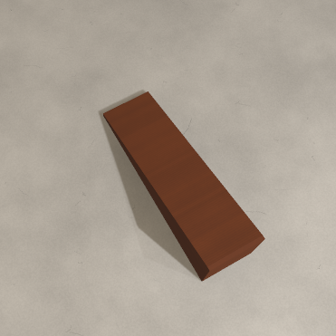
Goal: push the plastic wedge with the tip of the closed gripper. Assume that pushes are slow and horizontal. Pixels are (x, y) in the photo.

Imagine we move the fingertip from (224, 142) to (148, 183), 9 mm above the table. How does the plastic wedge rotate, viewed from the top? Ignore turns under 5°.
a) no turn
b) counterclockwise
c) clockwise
b
